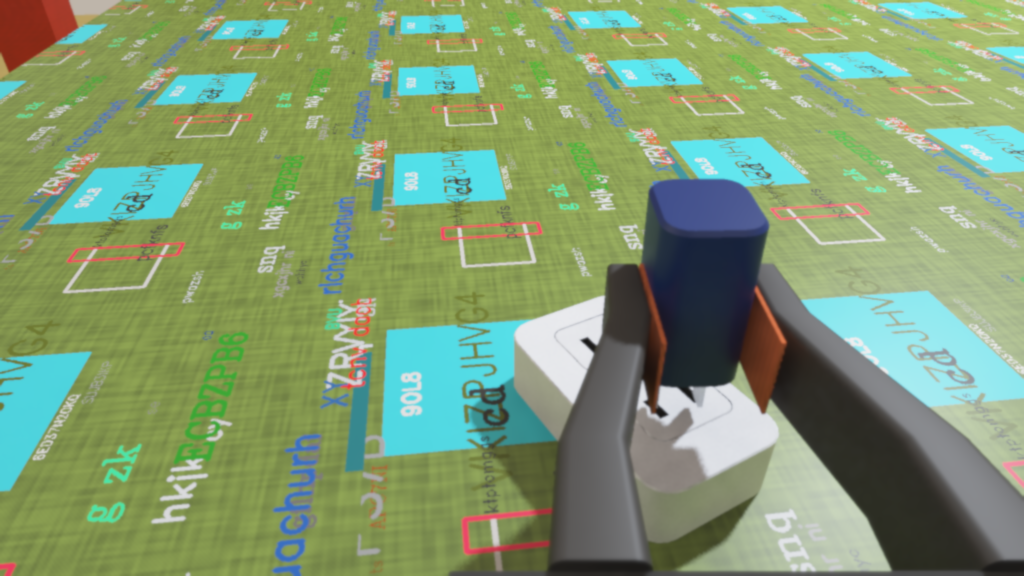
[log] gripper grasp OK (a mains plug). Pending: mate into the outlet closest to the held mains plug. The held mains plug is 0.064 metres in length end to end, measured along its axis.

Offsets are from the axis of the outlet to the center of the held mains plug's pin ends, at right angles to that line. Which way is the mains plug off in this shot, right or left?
It's off to the right.
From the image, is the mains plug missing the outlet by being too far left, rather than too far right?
No
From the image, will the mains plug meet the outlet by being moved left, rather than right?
Yes
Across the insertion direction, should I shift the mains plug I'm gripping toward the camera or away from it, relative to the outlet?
I should shift it away from the camera.
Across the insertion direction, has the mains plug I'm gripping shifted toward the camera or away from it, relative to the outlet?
It has shifted toward the camera.
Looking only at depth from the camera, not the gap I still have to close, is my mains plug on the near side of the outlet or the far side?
It's on the near side.
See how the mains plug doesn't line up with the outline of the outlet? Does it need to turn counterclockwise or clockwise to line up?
counterclockwise
